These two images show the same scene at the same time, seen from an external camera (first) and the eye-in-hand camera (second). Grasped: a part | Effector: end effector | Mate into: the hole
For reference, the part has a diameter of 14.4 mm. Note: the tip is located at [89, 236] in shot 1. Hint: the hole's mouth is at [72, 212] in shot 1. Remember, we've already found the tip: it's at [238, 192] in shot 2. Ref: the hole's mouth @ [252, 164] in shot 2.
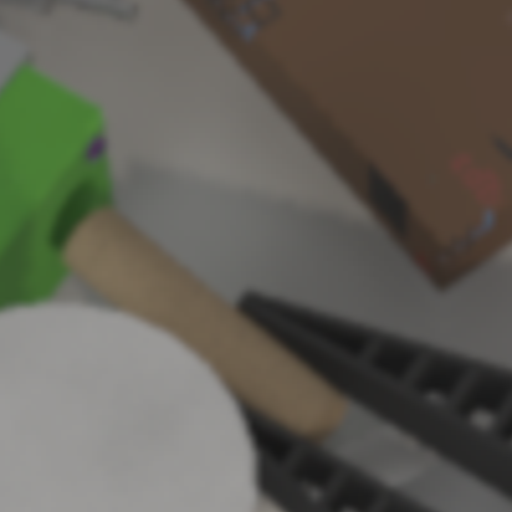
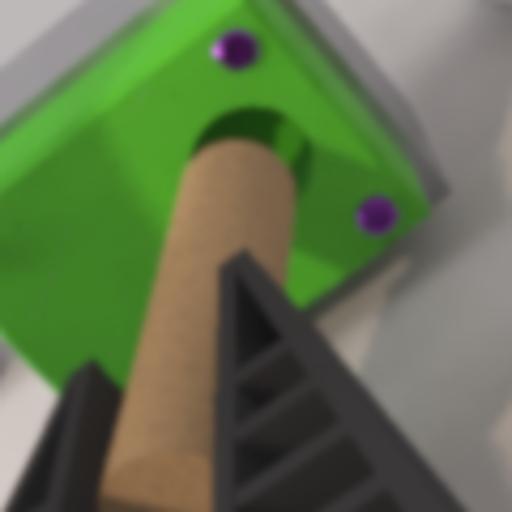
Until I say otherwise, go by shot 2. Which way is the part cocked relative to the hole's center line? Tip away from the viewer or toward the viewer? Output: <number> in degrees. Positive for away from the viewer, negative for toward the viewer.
-4.8
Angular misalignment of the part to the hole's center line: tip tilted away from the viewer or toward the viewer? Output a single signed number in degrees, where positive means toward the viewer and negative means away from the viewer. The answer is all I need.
4.8
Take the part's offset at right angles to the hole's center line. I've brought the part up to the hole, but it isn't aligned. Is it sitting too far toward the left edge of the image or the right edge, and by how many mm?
The left edge, 2.2 mm
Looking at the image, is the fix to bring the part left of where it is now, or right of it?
The fix is to bring it right.
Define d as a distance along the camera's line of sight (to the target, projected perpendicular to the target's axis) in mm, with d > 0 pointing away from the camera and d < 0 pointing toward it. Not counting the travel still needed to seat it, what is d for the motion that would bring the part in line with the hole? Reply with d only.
-1.2
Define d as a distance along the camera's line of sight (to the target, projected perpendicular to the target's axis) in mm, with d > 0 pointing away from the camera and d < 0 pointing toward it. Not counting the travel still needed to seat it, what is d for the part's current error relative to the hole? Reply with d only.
1.2
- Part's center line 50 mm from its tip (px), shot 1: [280, 395]
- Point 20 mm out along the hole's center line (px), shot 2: [261, 227]
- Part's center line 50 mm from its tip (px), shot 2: [192, 441]
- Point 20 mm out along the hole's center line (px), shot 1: [158, 263]
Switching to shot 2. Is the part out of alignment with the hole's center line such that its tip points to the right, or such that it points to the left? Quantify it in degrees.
Right, 7.9°
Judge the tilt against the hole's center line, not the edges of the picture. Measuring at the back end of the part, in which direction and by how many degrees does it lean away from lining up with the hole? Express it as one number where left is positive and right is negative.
+7.9°
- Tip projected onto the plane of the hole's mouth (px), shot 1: [65, 222]
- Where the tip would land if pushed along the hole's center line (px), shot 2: [236, 175]
